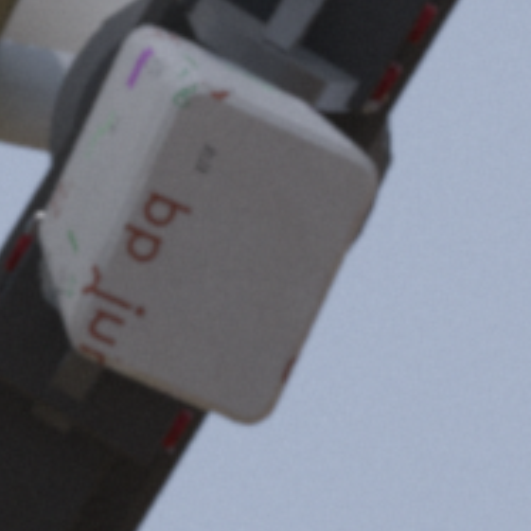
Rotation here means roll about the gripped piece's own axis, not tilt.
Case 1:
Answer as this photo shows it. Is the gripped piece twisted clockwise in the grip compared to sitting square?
no

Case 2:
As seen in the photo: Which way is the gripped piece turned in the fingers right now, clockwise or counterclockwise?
counterclockwise

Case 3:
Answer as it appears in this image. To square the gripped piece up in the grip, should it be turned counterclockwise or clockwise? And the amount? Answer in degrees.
clockwise, 6°
